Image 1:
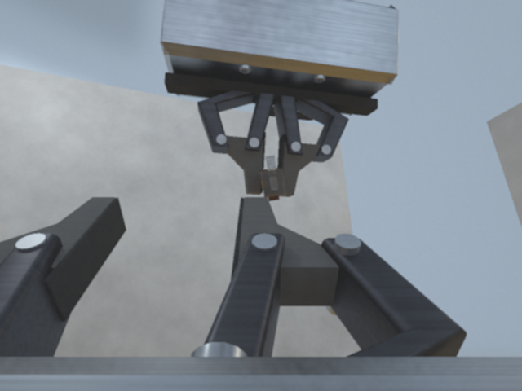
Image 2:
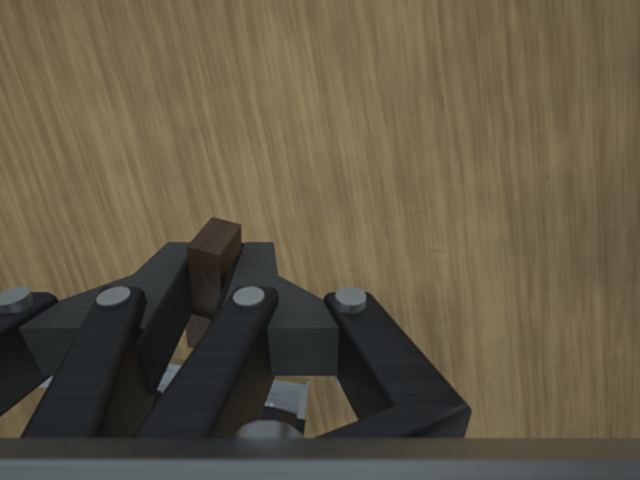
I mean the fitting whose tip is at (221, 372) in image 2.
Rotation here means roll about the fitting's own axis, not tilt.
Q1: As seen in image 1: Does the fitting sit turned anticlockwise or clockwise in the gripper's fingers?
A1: Anticlockwise
